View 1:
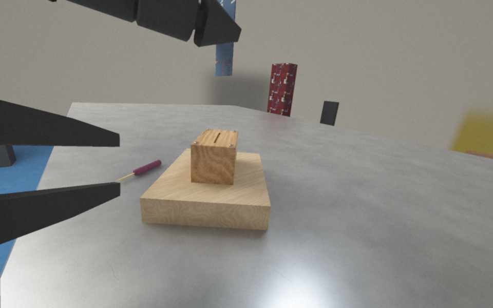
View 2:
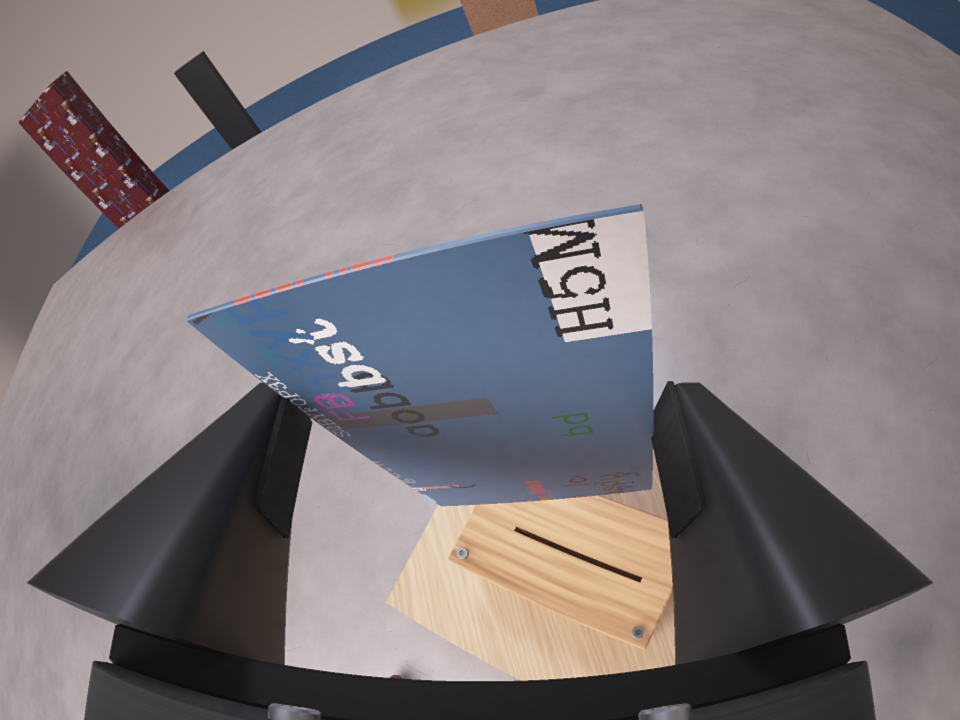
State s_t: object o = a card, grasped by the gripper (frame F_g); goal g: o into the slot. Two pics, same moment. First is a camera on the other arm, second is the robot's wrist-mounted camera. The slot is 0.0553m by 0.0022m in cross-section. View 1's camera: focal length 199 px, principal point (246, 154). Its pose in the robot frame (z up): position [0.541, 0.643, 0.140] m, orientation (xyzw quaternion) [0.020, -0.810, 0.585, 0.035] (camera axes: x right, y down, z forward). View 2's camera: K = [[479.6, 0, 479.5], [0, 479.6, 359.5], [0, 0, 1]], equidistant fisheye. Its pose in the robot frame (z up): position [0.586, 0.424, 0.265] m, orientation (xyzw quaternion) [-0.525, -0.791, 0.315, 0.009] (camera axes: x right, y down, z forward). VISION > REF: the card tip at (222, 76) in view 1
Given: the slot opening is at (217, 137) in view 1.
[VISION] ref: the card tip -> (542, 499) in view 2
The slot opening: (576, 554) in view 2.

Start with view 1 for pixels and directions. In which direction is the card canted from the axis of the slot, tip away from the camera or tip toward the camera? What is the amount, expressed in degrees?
0°
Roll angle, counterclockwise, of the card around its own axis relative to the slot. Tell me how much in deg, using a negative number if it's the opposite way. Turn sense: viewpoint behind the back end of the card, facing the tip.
26
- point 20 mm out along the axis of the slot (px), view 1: (217, 122)
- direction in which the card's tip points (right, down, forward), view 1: [-0.08, 0.95, 0.31]
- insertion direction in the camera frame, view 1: [-0.08, 0.95, 0.31]
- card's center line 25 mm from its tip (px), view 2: (517, 468)
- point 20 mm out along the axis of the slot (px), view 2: (568, 546)
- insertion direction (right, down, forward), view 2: [0.32, 0.51, 0.80]
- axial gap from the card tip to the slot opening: 7.51 cm
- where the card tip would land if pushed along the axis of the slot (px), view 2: (580, 545)
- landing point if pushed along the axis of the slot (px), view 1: (220, 137)
